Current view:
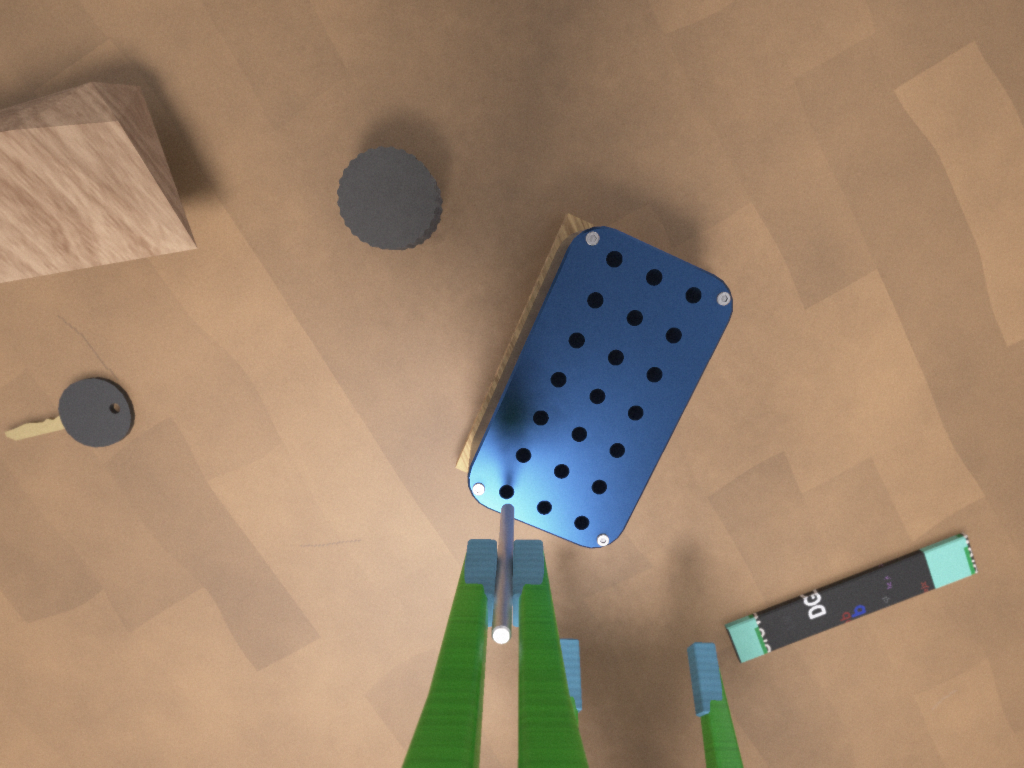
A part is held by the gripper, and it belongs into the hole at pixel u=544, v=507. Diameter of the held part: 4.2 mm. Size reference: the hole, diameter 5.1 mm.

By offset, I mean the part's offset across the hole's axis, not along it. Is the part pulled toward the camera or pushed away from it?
pulled
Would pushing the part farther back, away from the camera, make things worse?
No
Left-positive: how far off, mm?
11.6 mm
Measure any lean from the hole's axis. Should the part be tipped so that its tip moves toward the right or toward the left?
Its tip should move toward the left.
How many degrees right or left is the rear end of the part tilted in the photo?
2.5° left.
